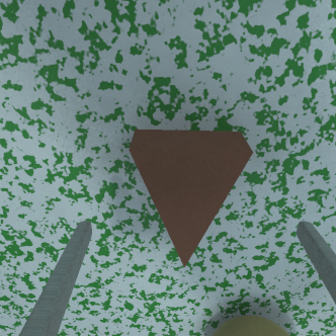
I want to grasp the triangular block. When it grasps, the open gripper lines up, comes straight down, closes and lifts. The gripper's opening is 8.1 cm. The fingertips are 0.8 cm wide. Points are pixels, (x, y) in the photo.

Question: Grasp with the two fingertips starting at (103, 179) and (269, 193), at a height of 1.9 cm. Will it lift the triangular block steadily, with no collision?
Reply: Yes.
